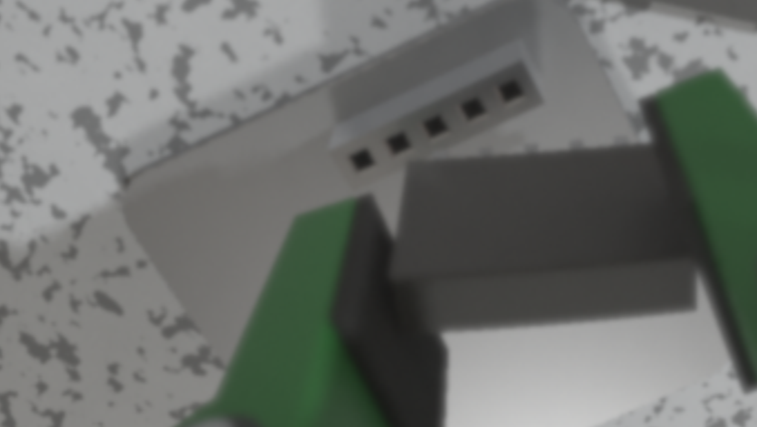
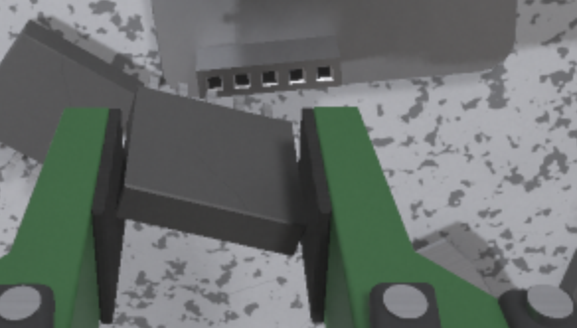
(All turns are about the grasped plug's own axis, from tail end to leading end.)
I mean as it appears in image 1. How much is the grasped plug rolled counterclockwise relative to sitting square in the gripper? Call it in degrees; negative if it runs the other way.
-17

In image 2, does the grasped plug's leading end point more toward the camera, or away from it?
Away
